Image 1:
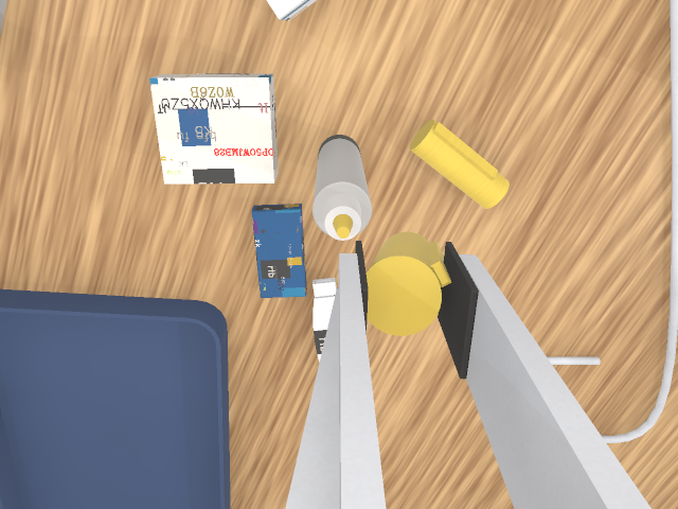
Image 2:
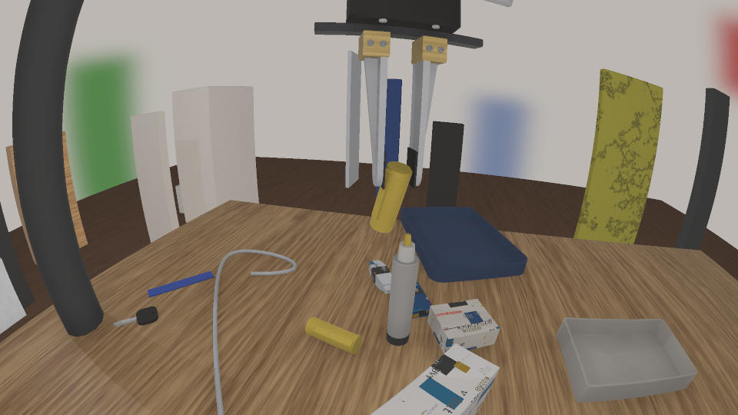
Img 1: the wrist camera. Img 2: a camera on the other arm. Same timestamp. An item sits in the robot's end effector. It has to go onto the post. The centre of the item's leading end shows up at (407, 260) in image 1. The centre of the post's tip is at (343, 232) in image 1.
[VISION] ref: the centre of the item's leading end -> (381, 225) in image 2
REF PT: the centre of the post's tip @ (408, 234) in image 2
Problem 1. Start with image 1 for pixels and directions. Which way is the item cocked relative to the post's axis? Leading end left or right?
Right
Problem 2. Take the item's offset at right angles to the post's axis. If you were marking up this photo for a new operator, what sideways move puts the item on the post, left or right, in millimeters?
Left, 18.5 mm
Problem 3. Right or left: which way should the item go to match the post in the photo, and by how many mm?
Left, 18.5 mm
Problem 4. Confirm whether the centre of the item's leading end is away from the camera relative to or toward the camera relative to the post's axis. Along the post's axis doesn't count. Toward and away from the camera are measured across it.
Away
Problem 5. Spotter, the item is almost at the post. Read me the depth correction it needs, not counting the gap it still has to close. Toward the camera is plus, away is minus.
+11.5 mm
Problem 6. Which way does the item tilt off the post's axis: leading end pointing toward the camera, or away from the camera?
Away
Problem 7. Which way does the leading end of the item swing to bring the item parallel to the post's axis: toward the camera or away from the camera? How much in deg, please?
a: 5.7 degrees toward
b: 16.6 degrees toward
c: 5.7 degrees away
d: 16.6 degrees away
b
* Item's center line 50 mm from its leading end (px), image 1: (400, 294)
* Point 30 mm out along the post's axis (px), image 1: (345, 272)
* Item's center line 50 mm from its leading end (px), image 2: (399, 169)
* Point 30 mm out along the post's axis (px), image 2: (411, 198)
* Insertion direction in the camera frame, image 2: [-0.03, 0.94, 0.34]
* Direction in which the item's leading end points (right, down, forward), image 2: [-0.24, 0.81, 0.53]
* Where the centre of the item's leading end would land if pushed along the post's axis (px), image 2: (380, 231)
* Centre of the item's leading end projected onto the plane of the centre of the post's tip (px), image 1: (404, 253)
